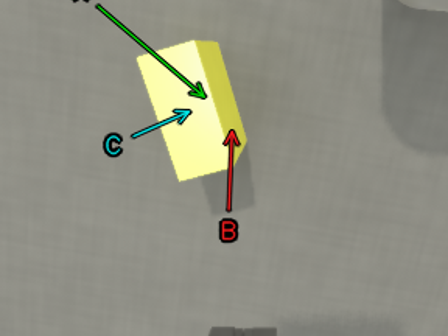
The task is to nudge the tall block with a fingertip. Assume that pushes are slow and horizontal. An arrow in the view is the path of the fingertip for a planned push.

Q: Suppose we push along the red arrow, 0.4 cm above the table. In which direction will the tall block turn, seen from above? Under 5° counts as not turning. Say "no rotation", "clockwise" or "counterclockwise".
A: counterclockwise
